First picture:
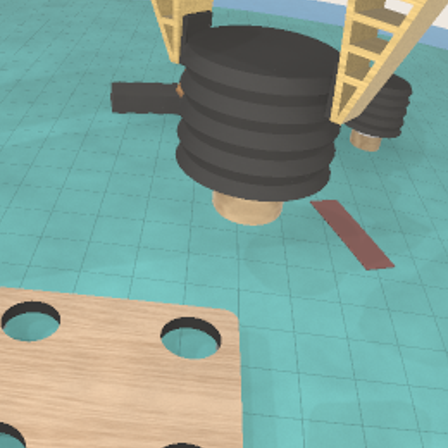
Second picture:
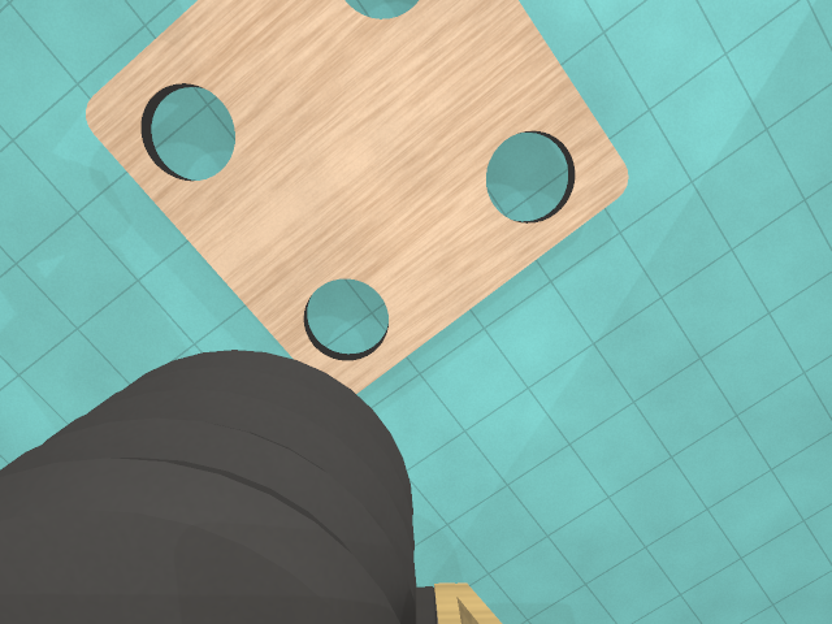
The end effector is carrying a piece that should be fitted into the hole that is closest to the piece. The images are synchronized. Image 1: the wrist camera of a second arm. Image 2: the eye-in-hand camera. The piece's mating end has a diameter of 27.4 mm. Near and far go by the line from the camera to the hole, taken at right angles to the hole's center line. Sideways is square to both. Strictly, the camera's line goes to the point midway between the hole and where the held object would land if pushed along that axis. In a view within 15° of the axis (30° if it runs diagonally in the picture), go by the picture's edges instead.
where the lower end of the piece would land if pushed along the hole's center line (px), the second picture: [319, 353]
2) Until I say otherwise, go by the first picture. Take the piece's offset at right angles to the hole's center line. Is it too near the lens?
No
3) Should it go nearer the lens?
Yes
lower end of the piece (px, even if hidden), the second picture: [272, 458]
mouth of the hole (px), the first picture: [191, 337]
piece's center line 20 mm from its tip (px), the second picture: [246, 510]
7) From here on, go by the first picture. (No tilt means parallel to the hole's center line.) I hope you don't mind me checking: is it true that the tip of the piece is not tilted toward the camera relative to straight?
Yes
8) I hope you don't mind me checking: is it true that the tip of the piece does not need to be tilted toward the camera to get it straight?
No
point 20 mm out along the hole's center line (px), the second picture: [339, 338]
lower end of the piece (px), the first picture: [246, 206]
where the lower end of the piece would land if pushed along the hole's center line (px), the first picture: [221, 335]
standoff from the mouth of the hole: 69.2 mm
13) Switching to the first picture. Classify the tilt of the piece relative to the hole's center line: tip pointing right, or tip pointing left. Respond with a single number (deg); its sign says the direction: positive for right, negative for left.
2
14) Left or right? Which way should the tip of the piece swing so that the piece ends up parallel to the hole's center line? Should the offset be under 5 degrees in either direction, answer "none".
none
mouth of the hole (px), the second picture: [346, 320]
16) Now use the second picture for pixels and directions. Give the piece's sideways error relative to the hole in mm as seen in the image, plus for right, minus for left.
-4.0 mm
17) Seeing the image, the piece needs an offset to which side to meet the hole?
The right
